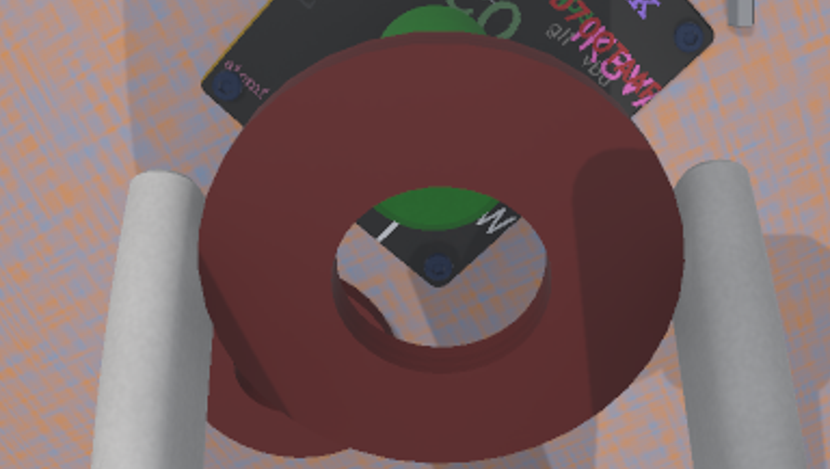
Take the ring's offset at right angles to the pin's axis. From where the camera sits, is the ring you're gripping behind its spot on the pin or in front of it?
Behind
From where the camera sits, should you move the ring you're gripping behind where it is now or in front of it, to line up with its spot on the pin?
In front
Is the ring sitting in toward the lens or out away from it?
out
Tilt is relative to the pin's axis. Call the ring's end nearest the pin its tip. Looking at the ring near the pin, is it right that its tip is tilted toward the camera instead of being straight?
Yes
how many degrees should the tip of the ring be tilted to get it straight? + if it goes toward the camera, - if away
-2°
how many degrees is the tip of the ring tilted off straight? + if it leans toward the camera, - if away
+2°
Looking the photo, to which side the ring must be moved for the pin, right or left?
Left
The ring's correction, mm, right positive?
-0.9 mm
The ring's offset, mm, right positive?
0.9 mm
